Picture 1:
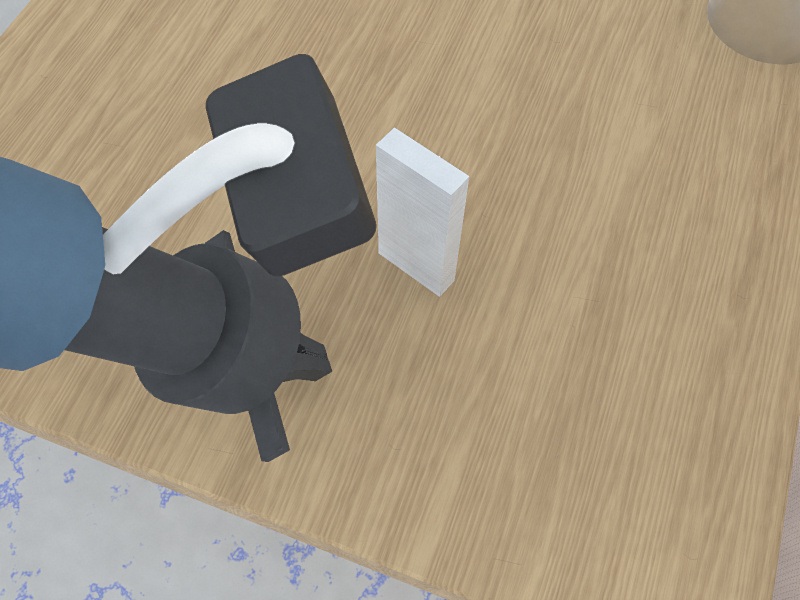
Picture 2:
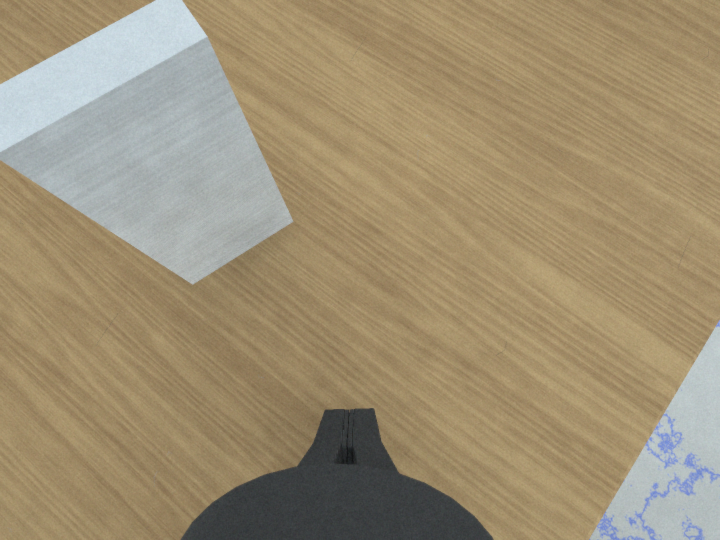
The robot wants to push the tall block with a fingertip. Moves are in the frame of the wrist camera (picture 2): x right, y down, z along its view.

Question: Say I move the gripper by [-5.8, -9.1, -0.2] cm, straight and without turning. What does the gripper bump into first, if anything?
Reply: The tall block

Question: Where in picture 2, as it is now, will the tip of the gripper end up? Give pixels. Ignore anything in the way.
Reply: [177, 155]

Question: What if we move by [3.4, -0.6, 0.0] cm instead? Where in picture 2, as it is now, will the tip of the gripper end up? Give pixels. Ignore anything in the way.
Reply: [448, 406]
